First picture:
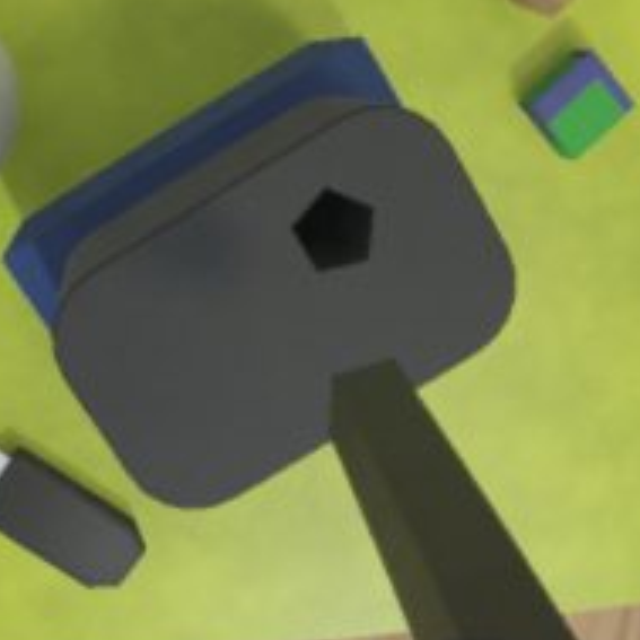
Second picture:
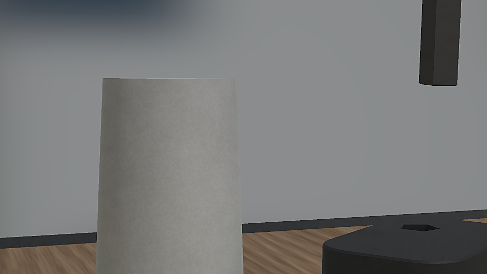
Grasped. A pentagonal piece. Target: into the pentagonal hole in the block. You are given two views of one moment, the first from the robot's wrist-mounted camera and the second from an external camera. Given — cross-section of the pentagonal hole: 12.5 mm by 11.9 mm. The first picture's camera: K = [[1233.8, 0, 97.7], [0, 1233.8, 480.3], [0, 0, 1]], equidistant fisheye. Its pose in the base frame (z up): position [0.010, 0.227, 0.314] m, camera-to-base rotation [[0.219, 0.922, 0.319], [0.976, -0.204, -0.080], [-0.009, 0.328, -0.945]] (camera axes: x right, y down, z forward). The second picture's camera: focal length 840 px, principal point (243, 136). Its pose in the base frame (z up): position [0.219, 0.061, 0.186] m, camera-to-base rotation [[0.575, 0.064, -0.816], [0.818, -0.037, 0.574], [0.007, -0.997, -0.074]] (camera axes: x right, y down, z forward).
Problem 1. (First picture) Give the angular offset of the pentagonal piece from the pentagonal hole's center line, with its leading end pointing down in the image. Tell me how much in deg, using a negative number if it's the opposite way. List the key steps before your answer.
Leading end at (372, 405)
30 mm back along its center line: (433, 515)
If it were straight, that would be at (440, 497)
The difference has a component of 18.9 px down in the image
At about 10.61 px/mm, that's 18.9 / 10.61 = 1.8 mm
Its rear end leans asin(1.8 / 30) = 3° that way, so its leading end points up in the image
Final answer: -3

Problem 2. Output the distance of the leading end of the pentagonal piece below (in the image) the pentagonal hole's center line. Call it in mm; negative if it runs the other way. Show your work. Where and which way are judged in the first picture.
Leading end at (372, 405), pentagonal hole at (335, 231)
Gap along the axis ≈ 44.5 mm
Pushed straight in, it lands at (310, 322)
Its miss has a component of 92.1 px down in the image
Scale that way ≈ 6.8 px/mm
Offset = 92.1 / 6.8 = 13.5 mm
Final answer: +13.5

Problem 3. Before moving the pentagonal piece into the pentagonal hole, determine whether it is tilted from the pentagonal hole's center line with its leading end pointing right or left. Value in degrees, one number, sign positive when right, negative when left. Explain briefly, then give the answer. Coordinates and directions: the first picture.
Leading end at (372, 405)
30 mm back along its center line: (433, 515)
If it were straight, that would be at (440, 497)
The difference has a component of 5.0 px left
At about 10.73 px/mm, that's 5.0 / 10.73 = 0.5 mm
Its rear end leans asin(0.5 / 30) = 1° that way, so its leading end points right
Final answer: +1
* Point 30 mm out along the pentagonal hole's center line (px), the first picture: (379, 264)
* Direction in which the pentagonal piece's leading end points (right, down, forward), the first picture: [0.02, -0.38, 0.92]
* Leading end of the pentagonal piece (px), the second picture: (439, 84)
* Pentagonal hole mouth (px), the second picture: (418, 227)
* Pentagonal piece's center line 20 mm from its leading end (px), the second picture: (443, 15)
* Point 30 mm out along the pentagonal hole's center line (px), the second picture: (420, 131)
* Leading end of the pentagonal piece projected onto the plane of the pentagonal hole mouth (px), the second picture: (436, 235)
